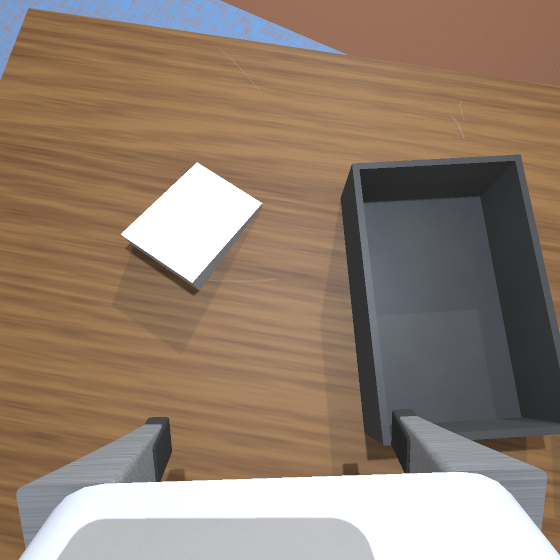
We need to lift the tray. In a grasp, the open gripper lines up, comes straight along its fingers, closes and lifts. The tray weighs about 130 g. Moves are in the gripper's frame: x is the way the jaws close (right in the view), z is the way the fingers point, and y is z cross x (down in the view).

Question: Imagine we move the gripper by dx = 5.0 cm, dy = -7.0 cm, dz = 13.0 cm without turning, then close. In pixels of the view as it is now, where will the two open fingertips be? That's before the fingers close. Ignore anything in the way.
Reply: (293, 212) and (415, 208)

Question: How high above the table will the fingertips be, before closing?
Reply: 3.1 cm

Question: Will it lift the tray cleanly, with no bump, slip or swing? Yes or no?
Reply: Yes

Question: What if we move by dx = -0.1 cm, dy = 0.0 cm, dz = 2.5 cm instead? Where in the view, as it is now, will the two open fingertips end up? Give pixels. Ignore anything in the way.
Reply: (184, 400) and (372, 394)

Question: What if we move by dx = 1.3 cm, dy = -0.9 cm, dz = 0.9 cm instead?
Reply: (210, 399) and (420, 392)

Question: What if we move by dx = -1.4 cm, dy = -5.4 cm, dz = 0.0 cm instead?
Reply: (115, 285) and (353, 278)

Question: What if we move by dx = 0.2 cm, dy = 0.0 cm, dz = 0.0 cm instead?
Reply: (176, 434) and (396, 427)
